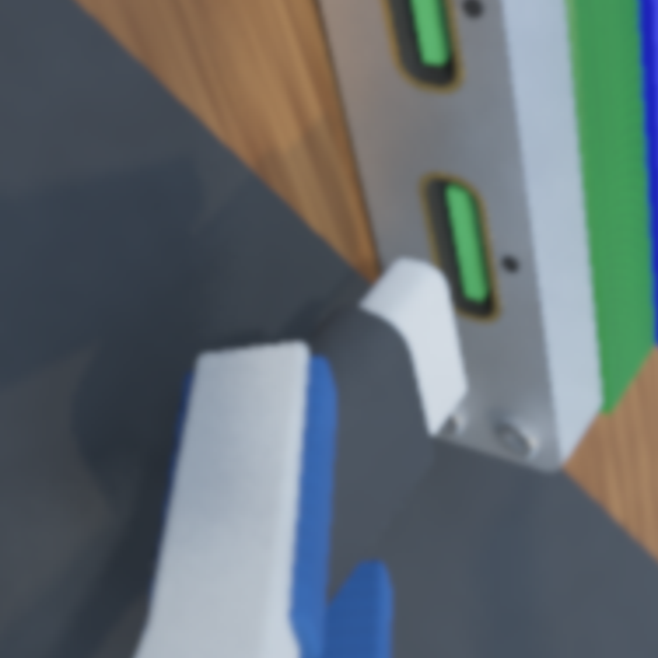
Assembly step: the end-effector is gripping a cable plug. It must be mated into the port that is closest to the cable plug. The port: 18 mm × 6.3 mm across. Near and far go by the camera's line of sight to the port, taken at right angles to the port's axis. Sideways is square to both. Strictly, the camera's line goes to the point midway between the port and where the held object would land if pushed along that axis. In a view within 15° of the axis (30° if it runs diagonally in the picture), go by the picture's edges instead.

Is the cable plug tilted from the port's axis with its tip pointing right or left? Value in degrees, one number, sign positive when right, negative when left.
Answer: 0
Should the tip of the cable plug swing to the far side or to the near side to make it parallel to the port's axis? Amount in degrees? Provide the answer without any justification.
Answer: 0 deg
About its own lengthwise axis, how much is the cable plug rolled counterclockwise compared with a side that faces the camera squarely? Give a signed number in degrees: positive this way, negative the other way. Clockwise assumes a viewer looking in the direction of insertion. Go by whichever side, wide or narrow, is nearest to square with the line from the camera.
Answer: 35
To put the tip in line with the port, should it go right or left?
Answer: left
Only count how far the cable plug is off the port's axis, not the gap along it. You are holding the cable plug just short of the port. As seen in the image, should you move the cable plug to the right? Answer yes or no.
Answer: No
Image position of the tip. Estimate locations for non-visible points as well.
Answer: (431, 329)
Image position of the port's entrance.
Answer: (461, 250)
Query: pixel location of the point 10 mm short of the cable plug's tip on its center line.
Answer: (379, 395)
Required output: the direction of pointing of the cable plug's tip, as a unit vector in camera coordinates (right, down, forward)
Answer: [0.50, -0.70, 0.51]
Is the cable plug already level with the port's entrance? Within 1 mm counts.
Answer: no
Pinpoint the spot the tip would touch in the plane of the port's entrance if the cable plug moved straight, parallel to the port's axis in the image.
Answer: (482, 262)
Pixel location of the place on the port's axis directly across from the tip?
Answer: (408, 316)
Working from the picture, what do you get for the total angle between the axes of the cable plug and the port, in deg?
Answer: 0 deg
